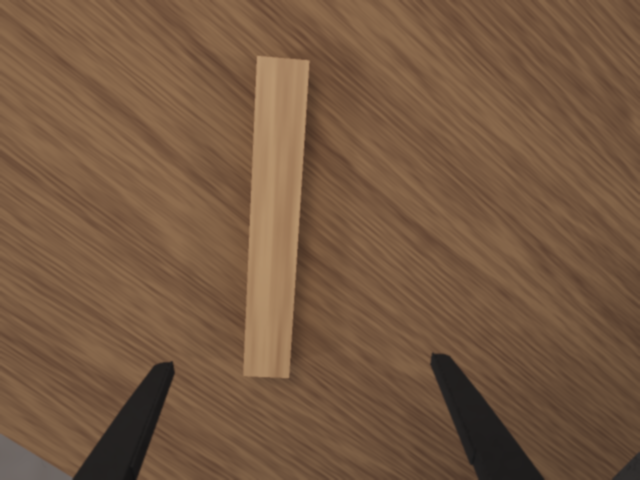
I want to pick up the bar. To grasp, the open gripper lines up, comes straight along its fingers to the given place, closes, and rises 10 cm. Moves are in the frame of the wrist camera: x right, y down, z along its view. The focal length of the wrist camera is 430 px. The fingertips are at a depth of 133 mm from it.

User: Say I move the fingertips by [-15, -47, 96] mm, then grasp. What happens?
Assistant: It's held firmly, and lifts cleanly.
